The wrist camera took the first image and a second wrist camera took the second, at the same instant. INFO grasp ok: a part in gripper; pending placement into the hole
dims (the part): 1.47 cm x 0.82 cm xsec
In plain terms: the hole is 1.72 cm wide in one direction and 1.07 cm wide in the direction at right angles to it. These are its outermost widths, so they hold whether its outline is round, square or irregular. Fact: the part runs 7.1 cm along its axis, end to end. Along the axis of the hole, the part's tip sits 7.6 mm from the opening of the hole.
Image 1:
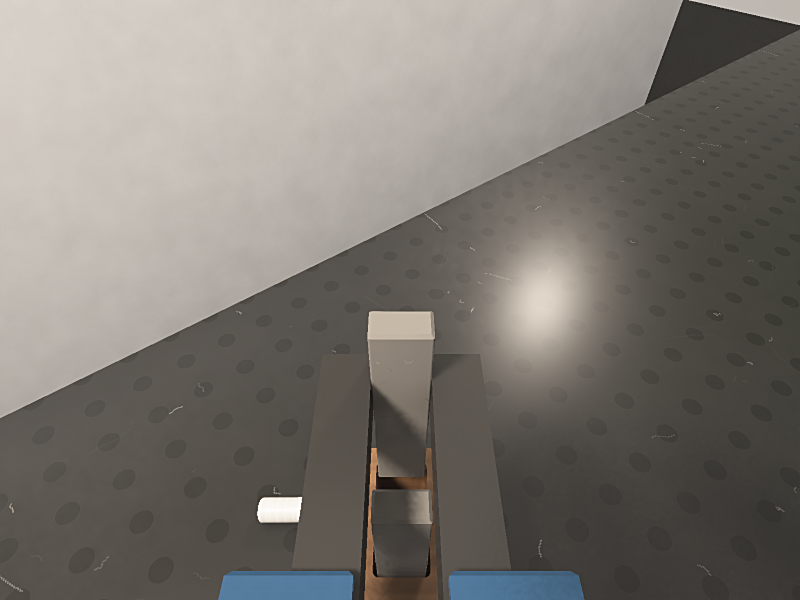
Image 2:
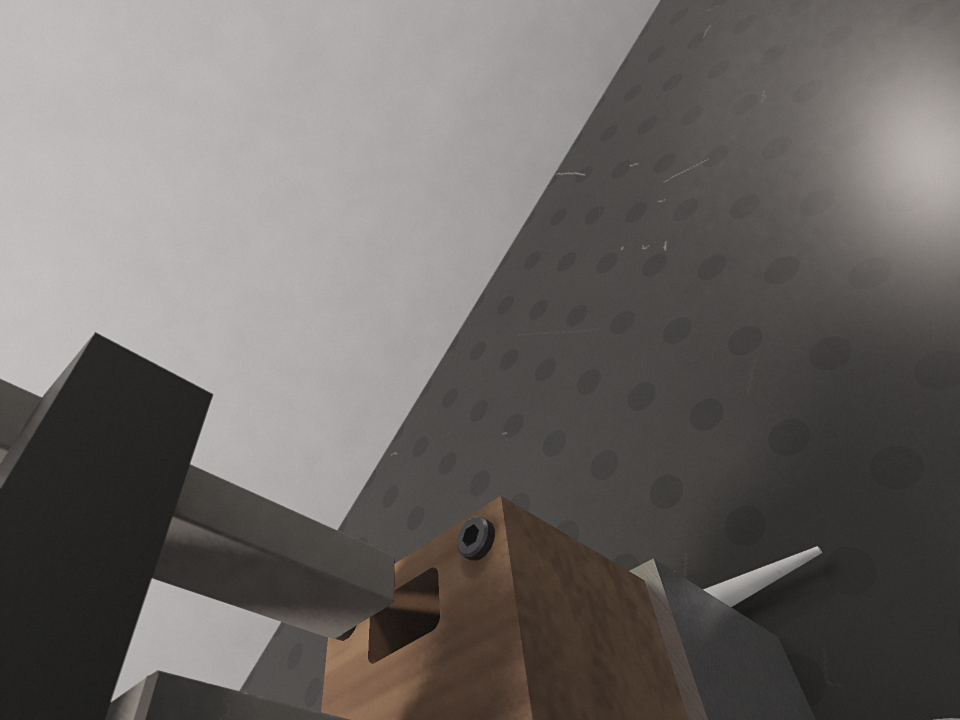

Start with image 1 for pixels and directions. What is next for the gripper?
It's lined up and straight, so push it straight in.
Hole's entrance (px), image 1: (401, 477)
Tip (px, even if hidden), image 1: (401, 465)
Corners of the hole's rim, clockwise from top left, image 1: (376, 462), (426, 462), (427, 493), (375, 493)
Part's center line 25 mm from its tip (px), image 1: (401, 427)
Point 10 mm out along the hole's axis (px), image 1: (401, 463)
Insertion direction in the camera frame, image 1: [0.00, 0.70, 0.72]
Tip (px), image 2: (366, 598)
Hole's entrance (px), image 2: (402, 615)
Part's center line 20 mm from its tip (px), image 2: (257, 556)
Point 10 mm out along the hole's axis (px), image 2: (355, 596)
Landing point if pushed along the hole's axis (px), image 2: (402, 612)
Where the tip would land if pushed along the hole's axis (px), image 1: (401, 475)
